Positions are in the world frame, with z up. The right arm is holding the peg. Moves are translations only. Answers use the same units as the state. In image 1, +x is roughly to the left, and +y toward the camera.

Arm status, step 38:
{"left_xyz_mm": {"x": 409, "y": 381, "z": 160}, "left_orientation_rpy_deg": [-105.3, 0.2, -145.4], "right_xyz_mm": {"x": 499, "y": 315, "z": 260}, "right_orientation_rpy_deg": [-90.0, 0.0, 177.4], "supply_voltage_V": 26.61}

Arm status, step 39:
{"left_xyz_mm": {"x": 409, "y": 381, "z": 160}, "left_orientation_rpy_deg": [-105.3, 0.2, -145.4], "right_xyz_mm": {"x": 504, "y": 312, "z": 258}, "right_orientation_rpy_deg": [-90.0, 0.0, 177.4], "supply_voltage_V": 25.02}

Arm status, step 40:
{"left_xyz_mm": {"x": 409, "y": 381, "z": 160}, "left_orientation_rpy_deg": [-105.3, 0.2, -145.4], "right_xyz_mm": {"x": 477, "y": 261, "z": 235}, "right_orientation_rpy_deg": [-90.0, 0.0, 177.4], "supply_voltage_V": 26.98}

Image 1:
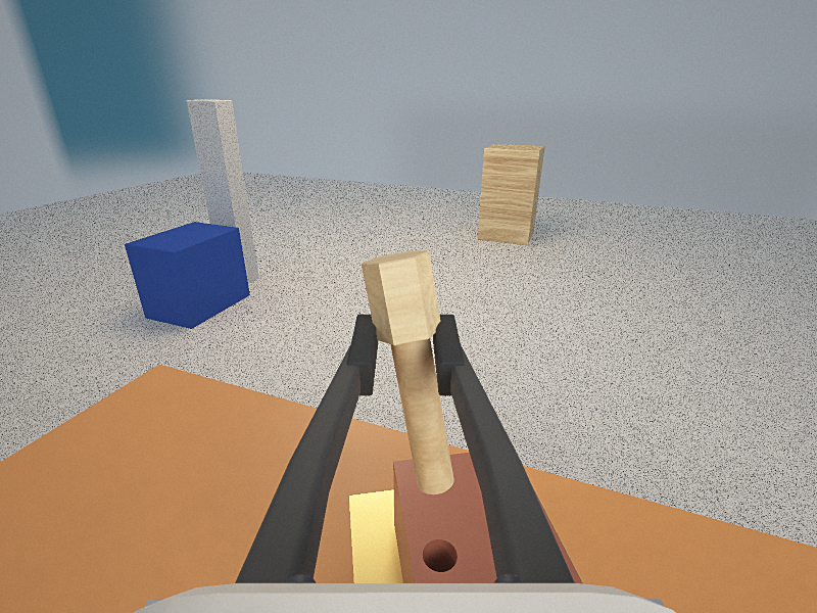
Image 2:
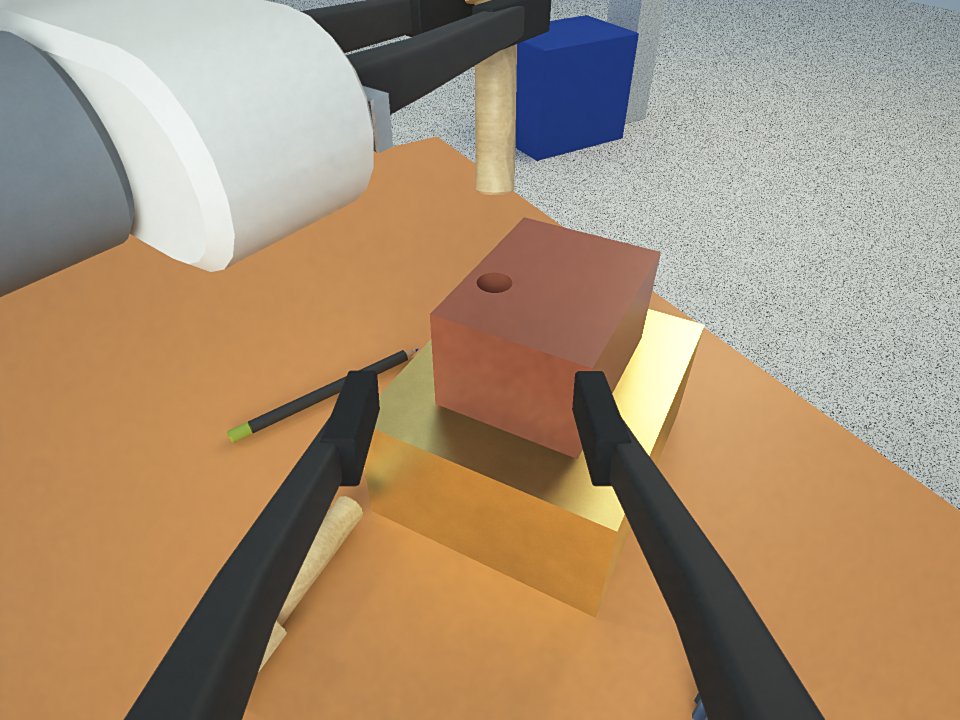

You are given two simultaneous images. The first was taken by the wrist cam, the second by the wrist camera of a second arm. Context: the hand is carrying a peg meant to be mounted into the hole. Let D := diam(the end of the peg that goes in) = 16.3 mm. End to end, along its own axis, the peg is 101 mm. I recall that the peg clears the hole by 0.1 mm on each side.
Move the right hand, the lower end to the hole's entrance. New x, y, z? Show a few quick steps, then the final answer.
Now at {"x": 477, "y": 261, "z": 235}
Move by {"x": -3, "y": 3, "z": -43}
x: 477 - 3 = 474
y: 261 + 3 = 264
z: 235 - 43 = 192
=> {"x": 474, "y": 264, "z": 192}
